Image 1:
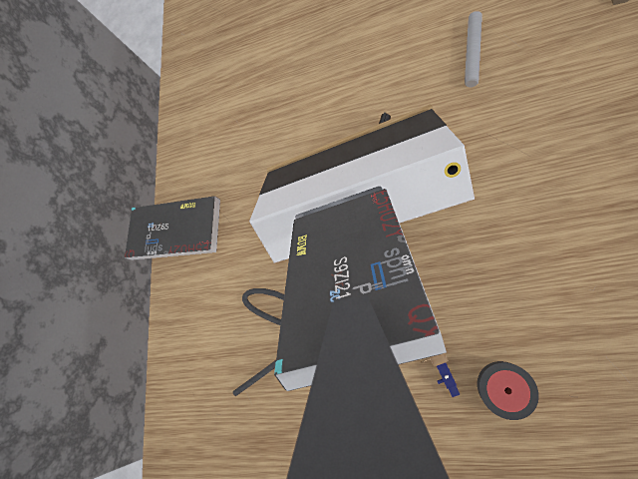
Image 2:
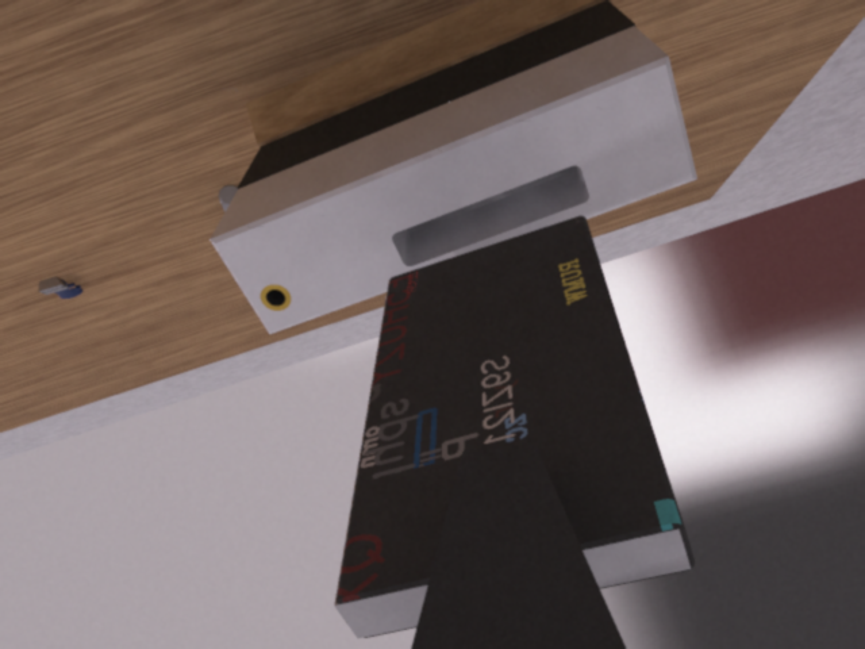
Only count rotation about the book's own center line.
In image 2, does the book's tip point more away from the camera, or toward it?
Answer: away
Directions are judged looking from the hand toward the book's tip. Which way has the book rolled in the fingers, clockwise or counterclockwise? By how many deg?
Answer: 15° counterclockwise
